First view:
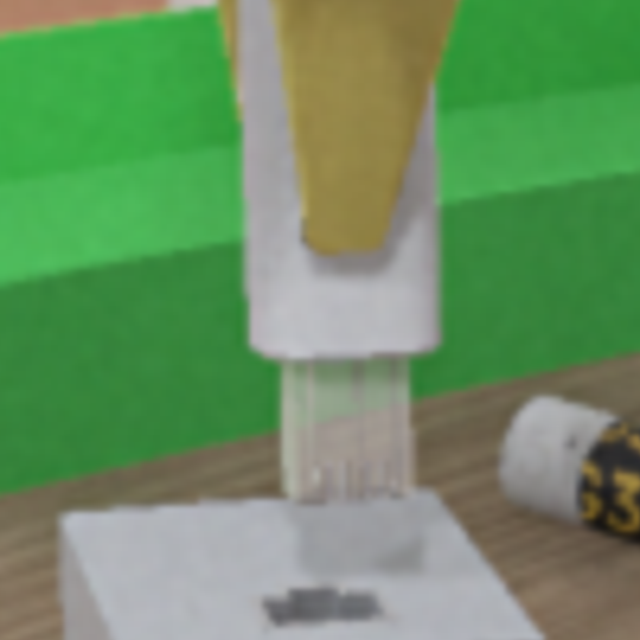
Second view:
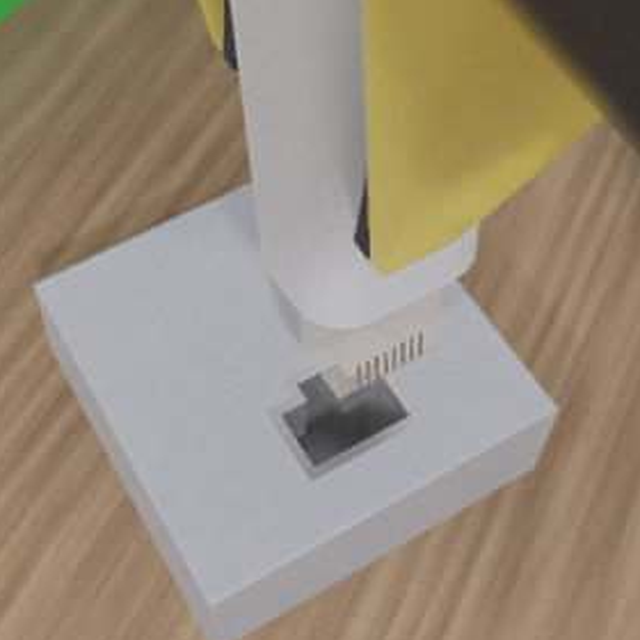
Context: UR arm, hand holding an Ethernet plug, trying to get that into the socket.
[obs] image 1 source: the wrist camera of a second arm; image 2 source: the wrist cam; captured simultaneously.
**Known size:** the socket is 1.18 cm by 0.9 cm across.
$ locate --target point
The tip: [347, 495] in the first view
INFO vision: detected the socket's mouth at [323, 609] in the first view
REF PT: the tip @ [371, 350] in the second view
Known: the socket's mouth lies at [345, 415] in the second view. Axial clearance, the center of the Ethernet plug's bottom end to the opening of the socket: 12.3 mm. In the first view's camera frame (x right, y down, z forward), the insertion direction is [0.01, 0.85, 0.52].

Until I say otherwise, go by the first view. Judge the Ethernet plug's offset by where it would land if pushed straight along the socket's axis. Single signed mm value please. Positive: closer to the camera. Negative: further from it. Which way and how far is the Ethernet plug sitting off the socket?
-0.6
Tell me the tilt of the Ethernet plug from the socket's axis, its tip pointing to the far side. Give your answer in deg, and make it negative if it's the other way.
-8.7
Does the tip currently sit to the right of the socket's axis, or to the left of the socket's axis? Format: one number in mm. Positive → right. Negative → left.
2.2
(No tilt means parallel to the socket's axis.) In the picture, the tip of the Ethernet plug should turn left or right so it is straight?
left
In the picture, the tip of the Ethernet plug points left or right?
right
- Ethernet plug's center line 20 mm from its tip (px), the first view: [343, 298]
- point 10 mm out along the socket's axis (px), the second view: [350, 371]
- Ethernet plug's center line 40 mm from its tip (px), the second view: [361, 38]
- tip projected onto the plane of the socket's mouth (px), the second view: [362, 405]
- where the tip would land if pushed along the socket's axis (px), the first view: [345, 607]
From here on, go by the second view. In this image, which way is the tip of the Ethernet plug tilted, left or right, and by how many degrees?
Right, 5.9 degrees
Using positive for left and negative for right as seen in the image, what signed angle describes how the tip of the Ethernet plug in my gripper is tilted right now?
-5.9°
